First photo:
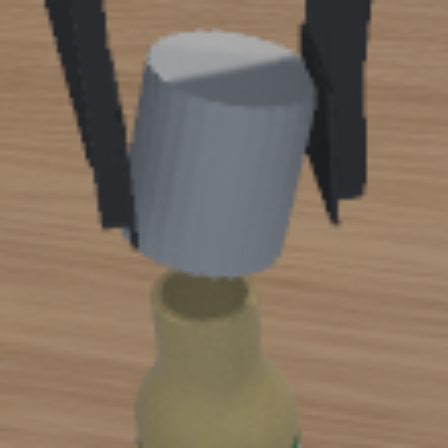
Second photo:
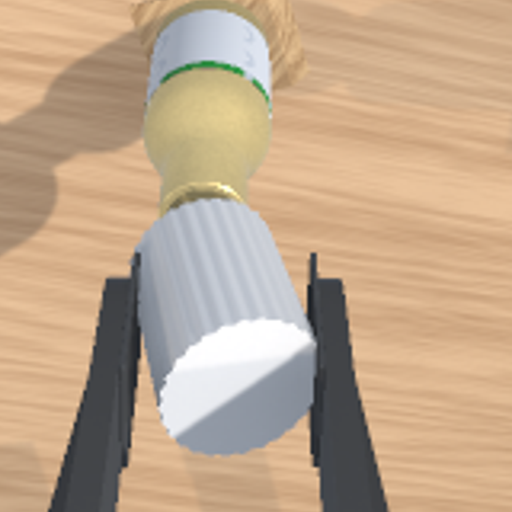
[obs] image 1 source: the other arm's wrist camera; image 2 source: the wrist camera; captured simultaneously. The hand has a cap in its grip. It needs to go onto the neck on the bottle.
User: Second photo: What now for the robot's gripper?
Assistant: Tilt the cap's back end 14° left and 4° away from the camera, pivoting on its leading end. Then guide it straight on.
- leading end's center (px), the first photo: (199, 232)
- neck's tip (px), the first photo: (203, 291)
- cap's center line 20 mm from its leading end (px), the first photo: (229, 84)
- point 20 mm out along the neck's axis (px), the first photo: (191, 156)
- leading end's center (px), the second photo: (202, 260)
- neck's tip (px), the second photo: (203, 219)
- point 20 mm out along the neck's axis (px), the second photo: (197, 333)
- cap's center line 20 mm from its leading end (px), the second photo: (238, 374)
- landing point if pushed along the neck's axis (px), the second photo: (204, 215)
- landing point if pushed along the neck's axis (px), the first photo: (204, 288)
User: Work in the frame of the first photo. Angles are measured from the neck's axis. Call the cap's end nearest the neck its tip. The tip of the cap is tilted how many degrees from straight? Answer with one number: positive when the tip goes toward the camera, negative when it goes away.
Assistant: +5°
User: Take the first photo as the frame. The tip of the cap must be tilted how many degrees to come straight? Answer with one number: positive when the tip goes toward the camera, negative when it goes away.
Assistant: -5°
